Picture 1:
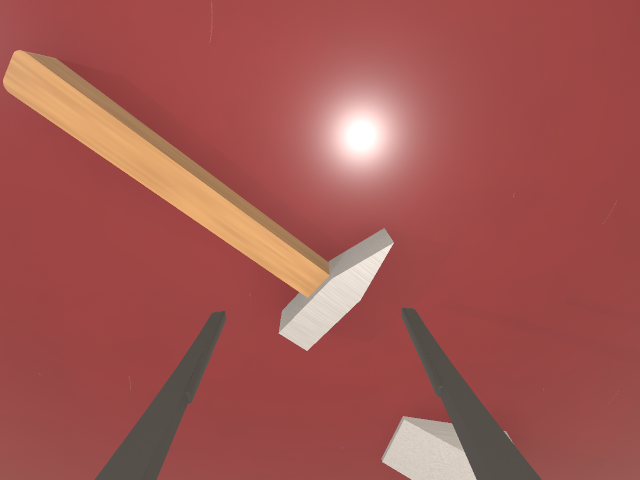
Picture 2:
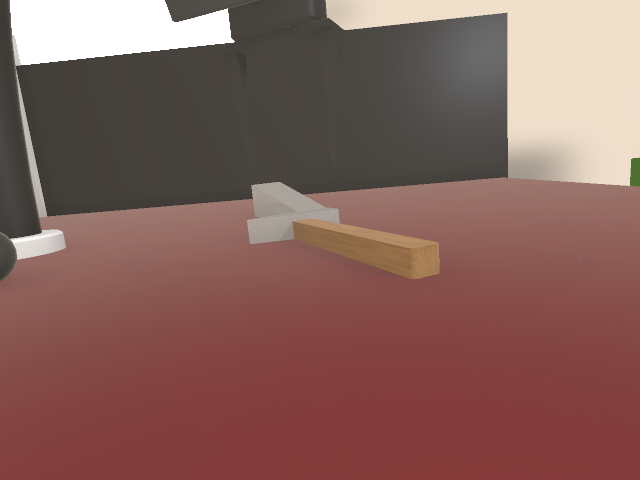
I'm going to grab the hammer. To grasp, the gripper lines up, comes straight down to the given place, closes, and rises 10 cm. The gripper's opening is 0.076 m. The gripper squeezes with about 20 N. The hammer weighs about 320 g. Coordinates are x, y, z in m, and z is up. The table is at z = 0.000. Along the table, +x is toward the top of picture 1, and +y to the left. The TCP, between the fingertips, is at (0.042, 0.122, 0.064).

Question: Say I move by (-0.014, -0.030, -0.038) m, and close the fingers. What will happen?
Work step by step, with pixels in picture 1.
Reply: Open fingertips: (299, 293) and (431, 290)
Their height above the table: 0.026 m
Way in: clear.
Between the pads: nothing. They close 0.004 m short of it.
Answer: The fingers miss it, and close on air.

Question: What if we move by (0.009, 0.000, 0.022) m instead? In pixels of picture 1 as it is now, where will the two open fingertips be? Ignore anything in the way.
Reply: (205, 333) and (421, 329)

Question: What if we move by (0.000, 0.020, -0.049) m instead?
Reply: (214, 263) and (344, 261)

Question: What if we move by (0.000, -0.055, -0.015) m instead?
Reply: (349, 293) and (504, 290)

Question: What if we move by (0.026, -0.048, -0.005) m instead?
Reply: (338, 254) and (517, 251)
